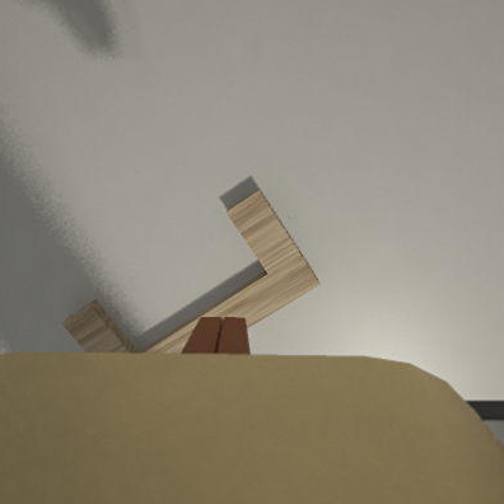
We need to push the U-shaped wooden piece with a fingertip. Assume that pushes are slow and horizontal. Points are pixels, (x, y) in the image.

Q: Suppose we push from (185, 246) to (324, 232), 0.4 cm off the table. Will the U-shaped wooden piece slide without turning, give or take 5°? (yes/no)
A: no
